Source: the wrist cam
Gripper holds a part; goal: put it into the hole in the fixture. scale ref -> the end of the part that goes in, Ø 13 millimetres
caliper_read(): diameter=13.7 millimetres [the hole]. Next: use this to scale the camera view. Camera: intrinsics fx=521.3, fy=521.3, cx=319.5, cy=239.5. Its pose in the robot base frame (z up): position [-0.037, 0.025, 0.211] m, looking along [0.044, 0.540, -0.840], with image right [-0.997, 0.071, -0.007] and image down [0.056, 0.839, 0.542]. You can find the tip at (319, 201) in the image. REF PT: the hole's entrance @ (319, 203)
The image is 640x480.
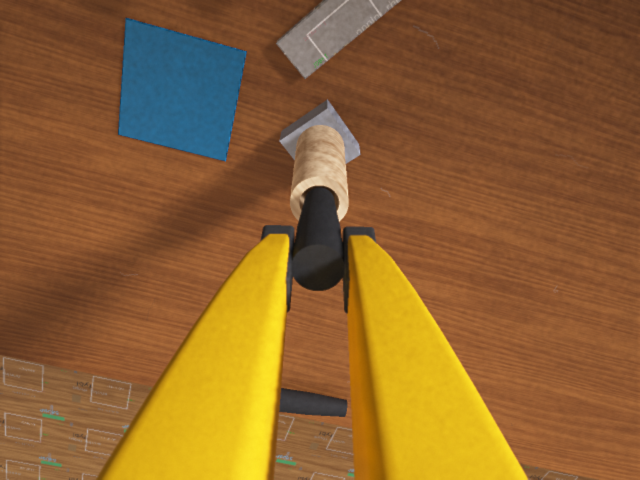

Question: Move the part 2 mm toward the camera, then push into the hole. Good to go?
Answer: No. That move goes the wrong way. Swing the part's tail end 6 deg away from the camera, pivoting on its tip. Move the part 2 mm away from the camera. Then guide it straight in.

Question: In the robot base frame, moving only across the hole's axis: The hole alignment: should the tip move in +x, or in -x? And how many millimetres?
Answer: 0 mm

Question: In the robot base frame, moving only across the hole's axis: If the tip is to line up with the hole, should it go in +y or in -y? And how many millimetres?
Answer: 2 mm +y

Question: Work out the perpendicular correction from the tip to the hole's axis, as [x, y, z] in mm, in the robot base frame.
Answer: [0.2, 1.9, 0.0]
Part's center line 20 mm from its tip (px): (318, 226)
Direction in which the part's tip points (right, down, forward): [0.01, -0.45, 0.89]
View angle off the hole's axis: 29 deg
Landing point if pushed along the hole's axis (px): (319, 198)
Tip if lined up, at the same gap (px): (319, 206)
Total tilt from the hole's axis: 6 deg
